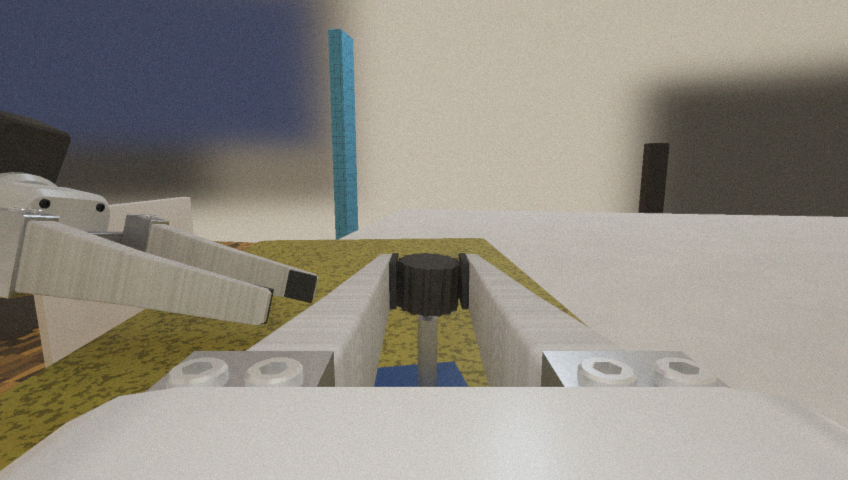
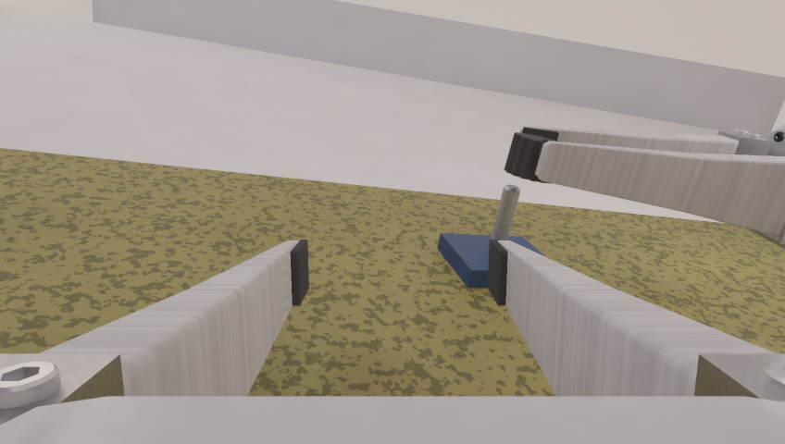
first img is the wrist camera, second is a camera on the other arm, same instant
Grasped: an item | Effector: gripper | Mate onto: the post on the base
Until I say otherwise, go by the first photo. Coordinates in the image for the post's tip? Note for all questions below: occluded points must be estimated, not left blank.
(427, 314)
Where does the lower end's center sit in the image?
(427, 304)
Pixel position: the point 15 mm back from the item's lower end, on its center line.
(429, 265)
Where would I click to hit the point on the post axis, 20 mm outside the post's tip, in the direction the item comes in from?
(427, 263)
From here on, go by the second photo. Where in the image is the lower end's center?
(529, 175)
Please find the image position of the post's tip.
(512, 186)
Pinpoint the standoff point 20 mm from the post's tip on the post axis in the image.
(523, 143)
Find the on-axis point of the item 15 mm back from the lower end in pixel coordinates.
(538, 142)
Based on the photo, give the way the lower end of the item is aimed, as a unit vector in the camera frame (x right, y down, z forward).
[-0.20, 0.93, 0.31]
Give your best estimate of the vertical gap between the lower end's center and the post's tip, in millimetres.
5.9 mm
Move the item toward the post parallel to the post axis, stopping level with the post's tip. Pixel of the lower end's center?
(525, 188)
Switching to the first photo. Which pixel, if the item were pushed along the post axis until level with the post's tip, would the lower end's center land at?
(427, 319)
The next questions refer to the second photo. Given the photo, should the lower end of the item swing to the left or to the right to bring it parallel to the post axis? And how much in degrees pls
Right, 1°
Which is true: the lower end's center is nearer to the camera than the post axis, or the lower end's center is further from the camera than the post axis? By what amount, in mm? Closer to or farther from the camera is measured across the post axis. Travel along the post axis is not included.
Further, 2.3 mm
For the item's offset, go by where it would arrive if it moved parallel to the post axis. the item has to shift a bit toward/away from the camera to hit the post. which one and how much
toward, 2.3 mm
